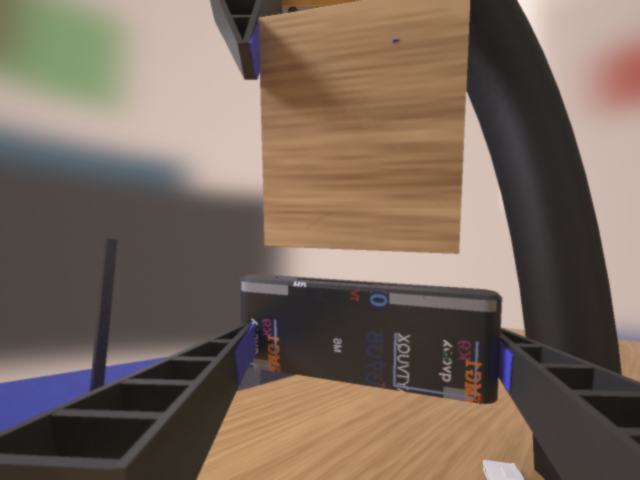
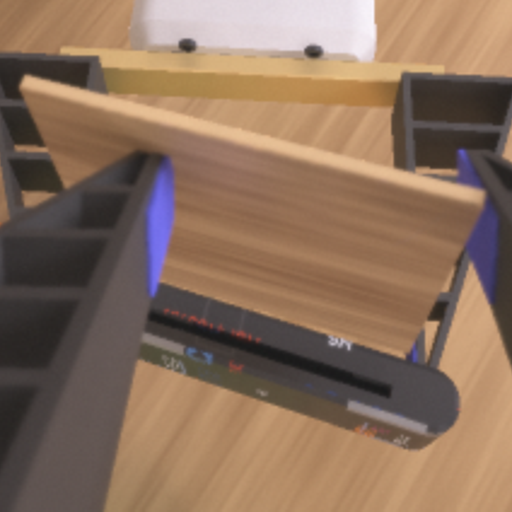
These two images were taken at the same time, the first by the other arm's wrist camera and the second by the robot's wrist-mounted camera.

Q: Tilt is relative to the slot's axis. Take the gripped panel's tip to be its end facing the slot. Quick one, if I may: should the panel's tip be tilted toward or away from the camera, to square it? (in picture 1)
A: Toward
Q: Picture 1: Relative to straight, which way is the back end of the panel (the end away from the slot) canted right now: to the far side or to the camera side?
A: Camera side
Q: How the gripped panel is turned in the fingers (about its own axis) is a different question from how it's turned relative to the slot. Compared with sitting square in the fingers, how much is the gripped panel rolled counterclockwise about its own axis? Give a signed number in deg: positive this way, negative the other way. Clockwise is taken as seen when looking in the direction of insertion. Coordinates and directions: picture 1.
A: -14
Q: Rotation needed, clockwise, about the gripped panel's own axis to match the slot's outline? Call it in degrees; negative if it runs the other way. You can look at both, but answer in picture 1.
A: 1
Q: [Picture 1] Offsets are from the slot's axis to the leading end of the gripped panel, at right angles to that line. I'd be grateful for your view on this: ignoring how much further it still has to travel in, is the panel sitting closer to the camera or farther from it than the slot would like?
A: closer
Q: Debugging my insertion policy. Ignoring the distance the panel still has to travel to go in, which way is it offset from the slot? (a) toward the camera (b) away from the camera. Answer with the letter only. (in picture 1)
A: a
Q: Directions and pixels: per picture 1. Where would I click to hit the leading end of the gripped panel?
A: (354, 249)
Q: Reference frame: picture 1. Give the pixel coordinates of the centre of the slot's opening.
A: (361, 283)
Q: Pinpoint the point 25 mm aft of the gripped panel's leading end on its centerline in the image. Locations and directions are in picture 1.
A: (355, 169)
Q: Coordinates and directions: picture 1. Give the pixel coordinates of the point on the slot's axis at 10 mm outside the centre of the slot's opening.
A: (361, 253)
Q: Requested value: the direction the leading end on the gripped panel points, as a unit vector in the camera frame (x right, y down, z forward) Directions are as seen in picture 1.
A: [0.01, 0.99, 0.13]
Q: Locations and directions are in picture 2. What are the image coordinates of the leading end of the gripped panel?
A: (250, 301)
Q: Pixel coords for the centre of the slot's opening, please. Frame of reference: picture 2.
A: (238, 342)
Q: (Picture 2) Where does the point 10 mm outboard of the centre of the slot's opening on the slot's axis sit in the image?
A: (236, 331)
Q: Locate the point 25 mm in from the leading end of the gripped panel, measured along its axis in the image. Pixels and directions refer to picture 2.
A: (247, 259)
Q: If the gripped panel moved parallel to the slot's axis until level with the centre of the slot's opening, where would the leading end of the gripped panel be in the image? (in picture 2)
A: (251, 315)
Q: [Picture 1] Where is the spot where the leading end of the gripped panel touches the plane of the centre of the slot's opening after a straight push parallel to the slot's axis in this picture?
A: (354, 286)
